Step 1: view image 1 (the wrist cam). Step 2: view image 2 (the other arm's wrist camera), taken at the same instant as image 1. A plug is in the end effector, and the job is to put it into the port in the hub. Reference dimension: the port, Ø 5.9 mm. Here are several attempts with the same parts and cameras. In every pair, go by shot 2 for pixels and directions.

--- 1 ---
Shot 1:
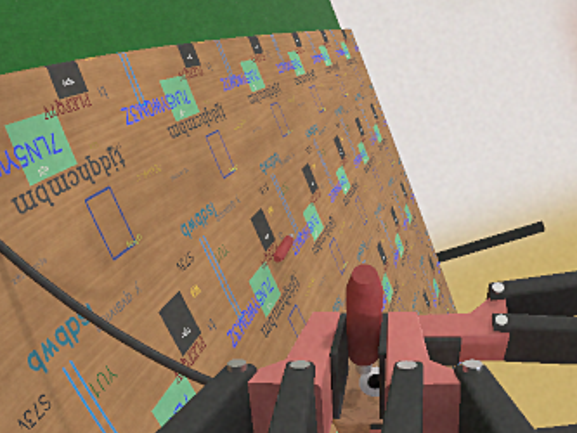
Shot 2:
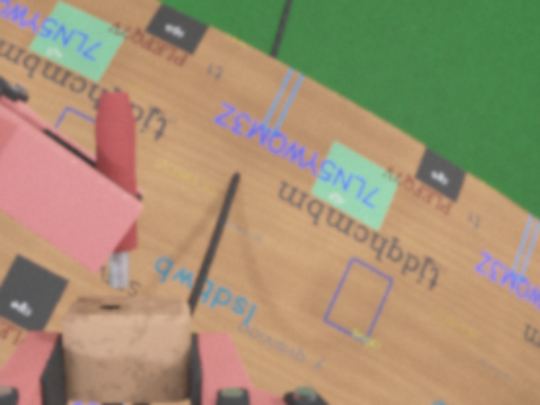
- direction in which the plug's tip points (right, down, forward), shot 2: [0.01, 0.95, 0.31]

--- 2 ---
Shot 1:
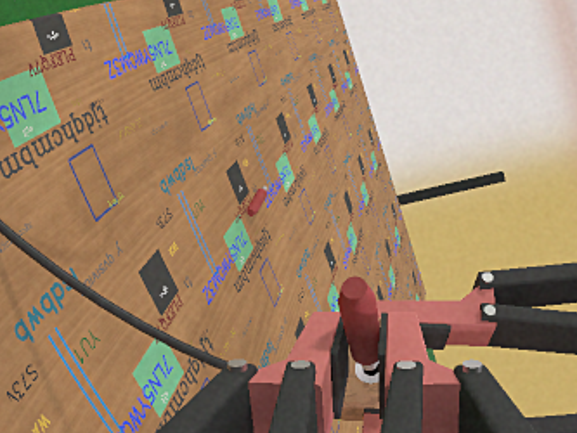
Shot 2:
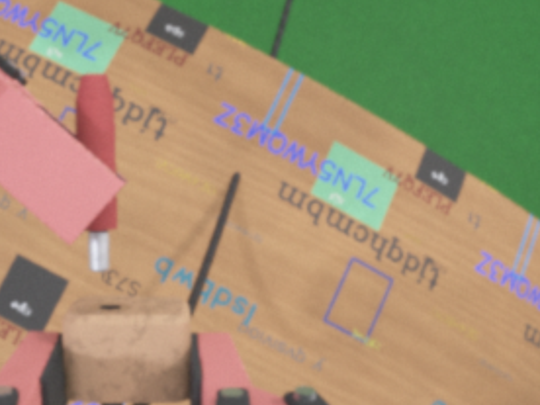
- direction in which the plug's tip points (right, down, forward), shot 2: [0.02, 0.99, 0.13]

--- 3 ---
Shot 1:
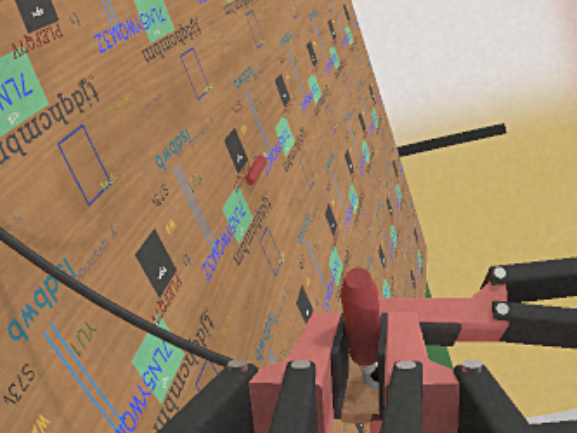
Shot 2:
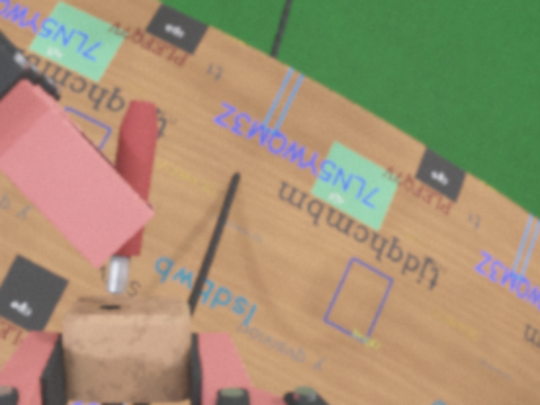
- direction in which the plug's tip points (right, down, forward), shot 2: [-0.15, 0.98, 0.15]

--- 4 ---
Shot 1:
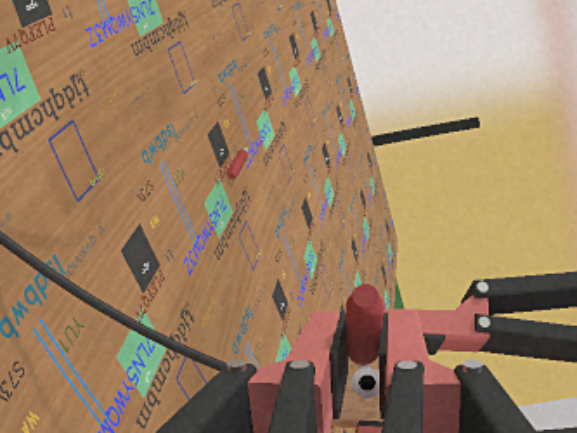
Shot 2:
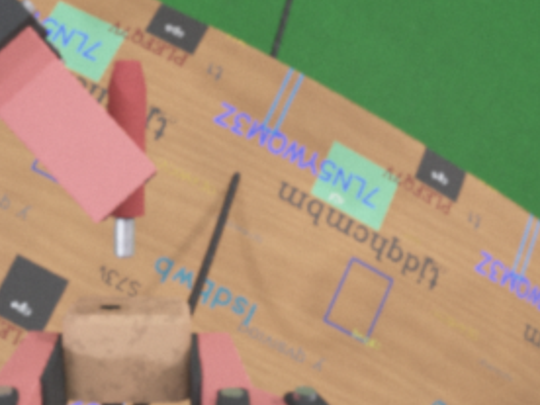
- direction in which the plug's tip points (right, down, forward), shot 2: [-0.02, 0.99, 0.17]

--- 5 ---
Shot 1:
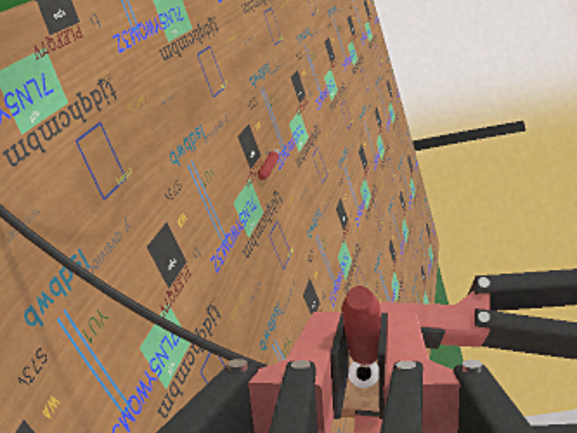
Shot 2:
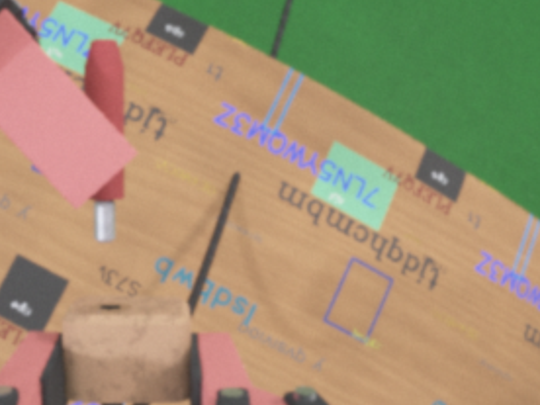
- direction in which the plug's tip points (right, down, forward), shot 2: [0.00, 0.98, 0.19]

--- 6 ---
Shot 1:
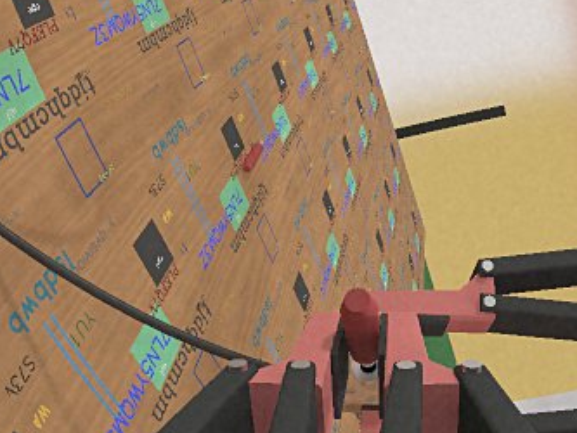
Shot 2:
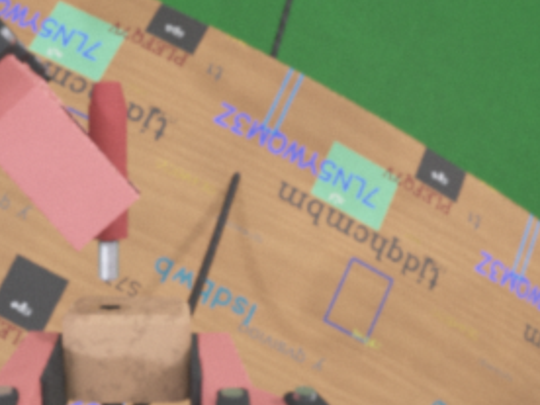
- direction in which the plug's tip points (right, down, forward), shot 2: [0.00, 0.99, 0.16]
